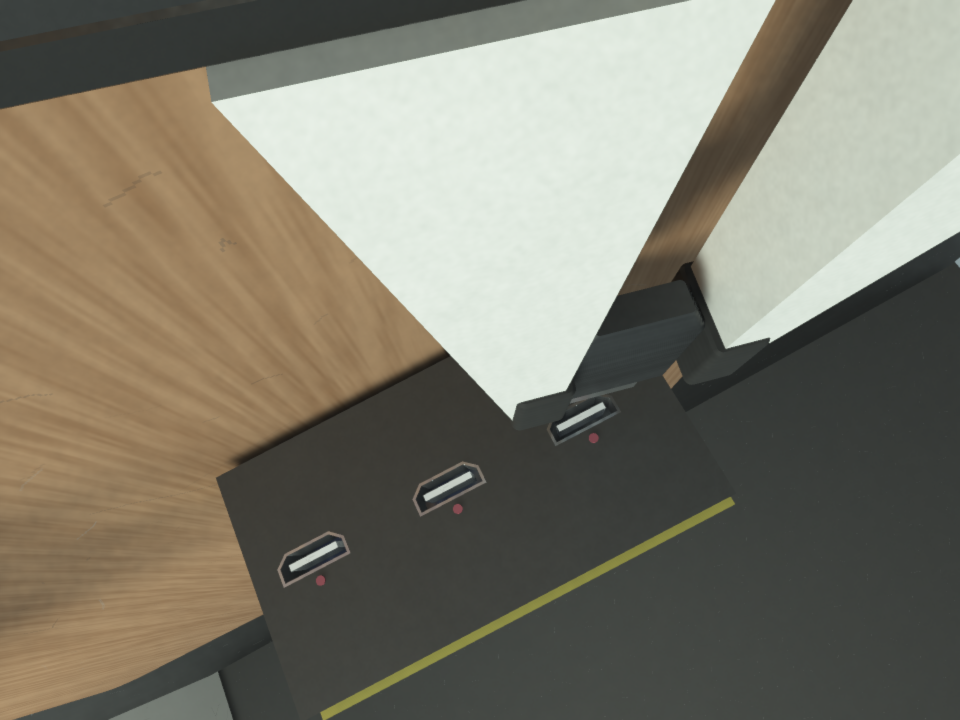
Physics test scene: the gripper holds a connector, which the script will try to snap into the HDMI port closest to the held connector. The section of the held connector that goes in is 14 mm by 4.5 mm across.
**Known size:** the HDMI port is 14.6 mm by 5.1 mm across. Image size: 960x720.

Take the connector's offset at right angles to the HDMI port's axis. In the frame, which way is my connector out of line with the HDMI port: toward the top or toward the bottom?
top
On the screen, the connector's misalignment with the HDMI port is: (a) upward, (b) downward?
(a) upward
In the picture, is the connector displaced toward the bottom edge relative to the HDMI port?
No
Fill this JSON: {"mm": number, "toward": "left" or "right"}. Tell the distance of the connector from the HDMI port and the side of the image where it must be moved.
{"mm": 2.4, "toward": "left"}
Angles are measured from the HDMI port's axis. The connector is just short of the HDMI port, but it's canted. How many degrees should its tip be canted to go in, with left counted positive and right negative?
-7°
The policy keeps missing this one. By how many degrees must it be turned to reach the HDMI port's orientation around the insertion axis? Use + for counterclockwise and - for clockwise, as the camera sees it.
11°
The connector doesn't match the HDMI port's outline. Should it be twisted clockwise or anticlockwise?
anticlockwise
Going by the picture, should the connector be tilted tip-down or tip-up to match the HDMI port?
tip-up
